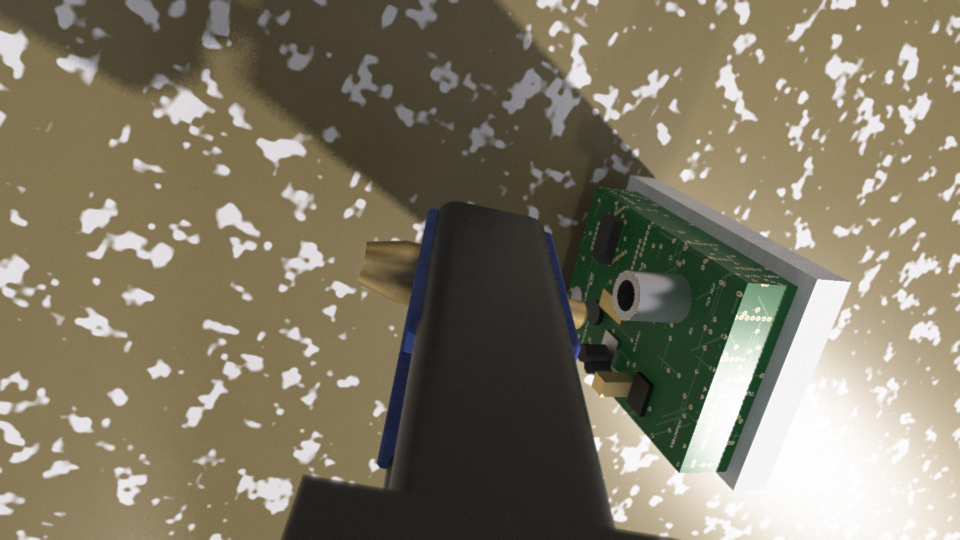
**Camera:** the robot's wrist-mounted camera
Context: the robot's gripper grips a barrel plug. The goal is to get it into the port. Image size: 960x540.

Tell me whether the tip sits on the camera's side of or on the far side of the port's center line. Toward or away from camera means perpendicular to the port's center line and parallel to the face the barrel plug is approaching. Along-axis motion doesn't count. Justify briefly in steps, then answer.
Tip at (582, 316), port at (626, 295)
Gap along the axis ≈ 8.5 mm
Pushed straight in, it lands at (620, 318)
Its miss has a component of 4.7 px away from the camera
Scale that way ≈ 2.77 px/mm
Offset = 4.7 / 2.77 = 1.7 mm
Answer: Far side
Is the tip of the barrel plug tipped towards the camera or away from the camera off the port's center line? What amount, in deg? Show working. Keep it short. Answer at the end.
If it were straight, the barrel plug would be seen about 60° from end-on
It's seen about 64° from end-on
Its rear end leans 64 - 60 = 4° away from the camera, so its tip points towards the camera
Answer: Towards, 4°
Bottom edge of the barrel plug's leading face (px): (580, 325)
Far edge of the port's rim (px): (617, 295)
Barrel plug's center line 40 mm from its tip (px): (384, 267)
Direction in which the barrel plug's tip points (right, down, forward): [0.92, 0.23, 0.30]
